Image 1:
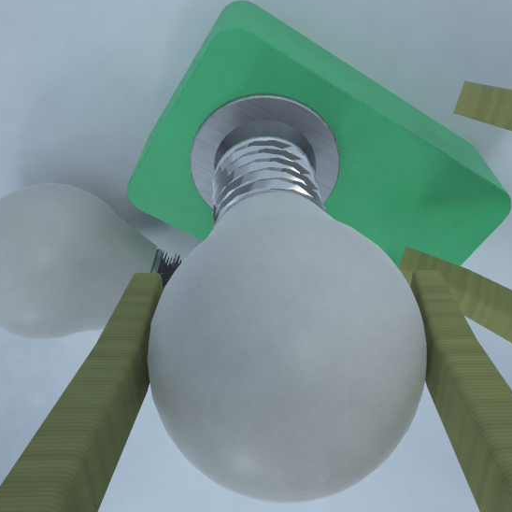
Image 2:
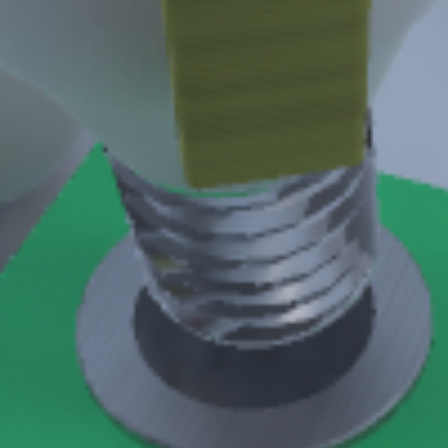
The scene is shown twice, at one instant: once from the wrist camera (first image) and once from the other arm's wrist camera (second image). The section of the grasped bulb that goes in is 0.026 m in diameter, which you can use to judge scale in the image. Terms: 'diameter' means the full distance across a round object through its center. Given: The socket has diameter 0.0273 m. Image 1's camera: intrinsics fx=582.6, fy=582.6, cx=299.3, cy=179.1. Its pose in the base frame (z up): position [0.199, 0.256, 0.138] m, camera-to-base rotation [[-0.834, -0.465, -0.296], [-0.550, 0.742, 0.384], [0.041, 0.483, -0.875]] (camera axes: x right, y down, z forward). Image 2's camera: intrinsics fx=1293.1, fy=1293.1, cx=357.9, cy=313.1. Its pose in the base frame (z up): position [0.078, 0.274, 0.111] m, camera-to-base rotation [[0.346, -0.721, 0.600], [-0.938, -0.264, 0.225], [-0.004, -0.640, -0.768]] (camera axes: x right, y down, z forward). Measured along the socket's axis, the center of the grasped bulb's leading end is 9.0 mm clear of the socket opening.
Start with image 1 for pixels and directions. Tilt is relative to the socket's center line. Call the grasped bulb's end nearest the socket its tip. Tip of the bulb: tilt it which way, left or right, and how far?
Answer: 5° to the right

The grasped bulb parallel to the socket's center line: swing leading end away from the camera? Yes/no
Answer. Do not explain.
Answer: yes

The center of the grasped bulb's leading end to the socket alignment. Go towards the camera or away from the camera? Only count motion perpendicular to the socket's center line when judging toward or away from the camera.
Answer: away

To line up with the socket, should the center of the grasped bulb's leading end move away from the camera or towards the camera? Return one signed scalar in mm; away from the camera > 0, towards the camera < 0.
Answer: +1.4

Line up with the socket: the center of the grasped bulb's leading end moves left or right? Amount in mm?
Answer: right, 0.4 mm
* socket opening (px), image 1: (265, 167)
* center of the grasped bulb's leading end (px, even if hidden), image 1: (263, 178)
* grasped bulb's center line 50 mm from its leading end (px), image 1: (284, 324)
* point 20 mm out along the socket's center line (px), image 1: (264, 206)
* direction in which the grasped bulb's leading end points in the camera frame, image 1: [-0.13, -0.53, 0.84]
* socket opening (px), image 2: (254, 311)
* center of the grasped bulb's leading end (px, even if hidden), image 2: (261, 253)
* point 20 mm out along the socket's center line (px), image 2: (241, 184)
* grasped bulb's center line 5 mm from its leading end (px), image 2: (256, 224)
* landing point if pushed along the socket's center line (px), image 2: (266, 306)
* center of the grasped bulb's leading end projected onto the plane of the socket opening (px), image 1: (264, 162)
